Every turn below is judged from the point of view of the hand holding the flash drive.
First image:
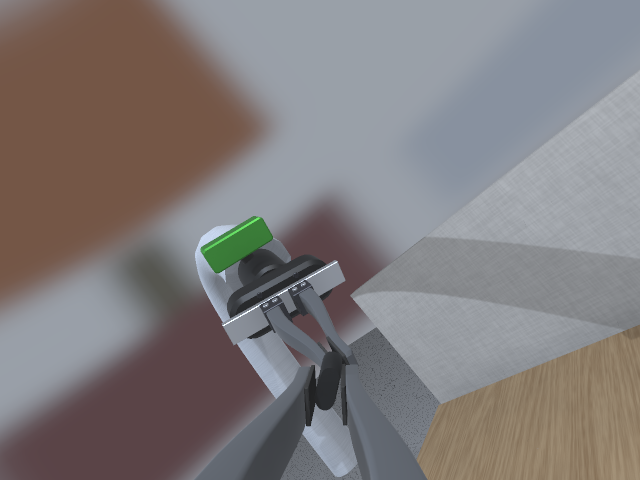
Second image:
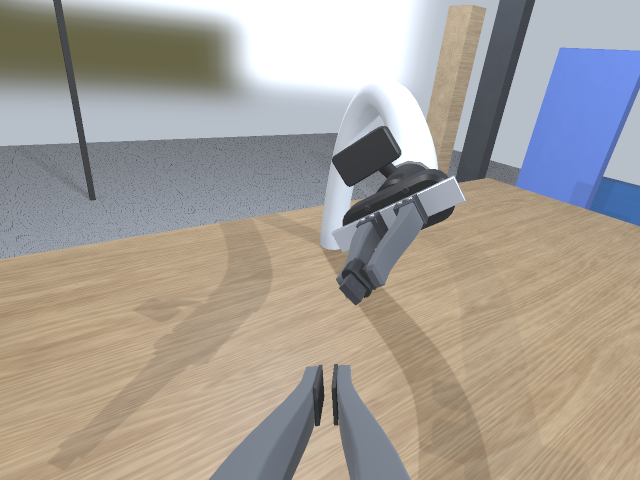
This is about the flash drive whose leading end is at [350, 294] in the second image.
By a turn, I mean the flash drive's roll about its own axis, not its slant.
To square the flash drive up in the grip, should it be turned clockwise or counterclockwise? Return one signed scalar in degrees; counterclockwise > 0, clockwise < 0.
16
